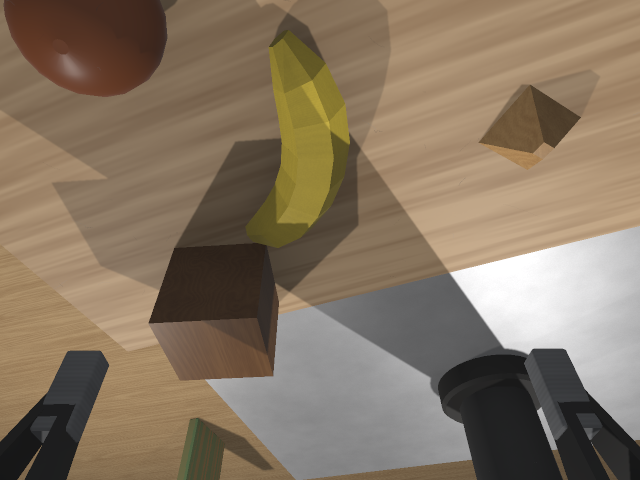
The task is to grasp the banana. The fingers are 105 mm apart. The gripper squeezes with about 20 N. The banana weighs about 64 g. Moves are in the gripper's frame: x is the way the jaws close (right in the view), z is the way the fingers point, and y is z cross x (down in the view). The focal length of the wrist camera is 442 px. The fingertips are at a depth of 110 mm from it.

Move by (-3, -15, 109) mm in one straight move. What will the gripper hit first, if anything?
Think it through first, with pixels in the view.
Path of the gripper's tip: (317, 356) to (309, 103)
Height above the table: 143 mm to 34 mm
Nothing is in the way.
Answer: Nothing

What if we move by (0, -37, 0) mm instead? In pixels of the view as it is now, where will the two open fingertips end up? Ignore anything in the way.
(43, 248) and (588, 247)

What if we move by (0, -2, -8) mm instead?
(91, 385) and (541, 382)

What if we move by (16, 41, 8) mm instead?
(205, 406) and (527, 404)

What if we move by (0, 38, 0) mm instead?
(146, 427) and (487, 425)
